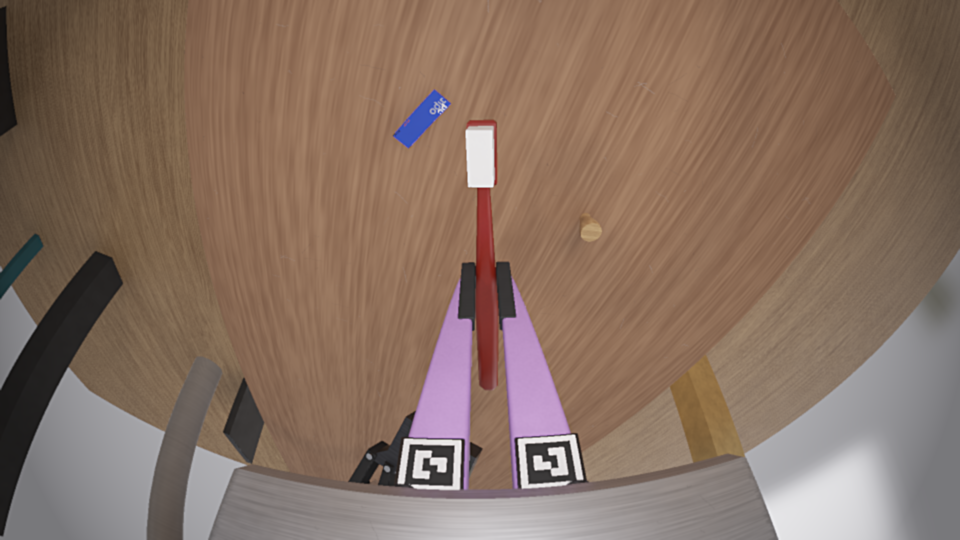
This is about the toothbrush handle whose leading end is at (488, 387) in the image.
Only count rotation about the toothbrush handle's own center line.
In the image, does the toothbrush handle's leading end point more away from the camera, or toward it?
away
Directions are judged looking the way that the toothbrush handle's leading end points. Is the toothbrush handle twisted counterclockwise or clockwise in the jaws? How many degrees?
6° clockwise
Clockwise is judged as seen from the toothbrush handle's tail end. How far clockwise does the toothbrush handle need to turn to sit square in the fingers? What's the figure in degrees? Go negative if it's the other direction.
-6
